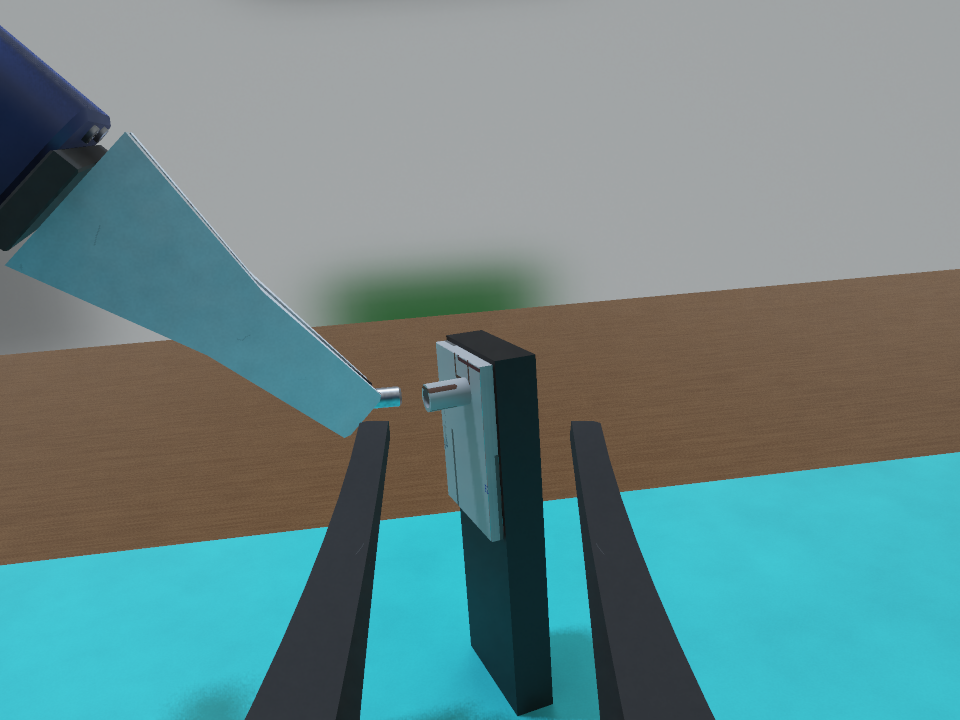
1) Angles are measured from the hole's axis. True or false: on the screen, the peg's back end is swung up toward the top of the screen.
True
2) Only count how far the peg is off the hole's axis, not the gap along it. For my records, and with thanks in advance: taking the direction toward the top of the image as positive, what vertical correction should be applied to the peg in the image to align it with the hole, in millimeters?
-2 mm
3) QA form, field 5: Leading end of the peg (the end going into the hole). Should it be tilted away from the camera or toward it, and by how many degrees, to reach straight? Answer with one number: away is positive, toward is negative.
10°
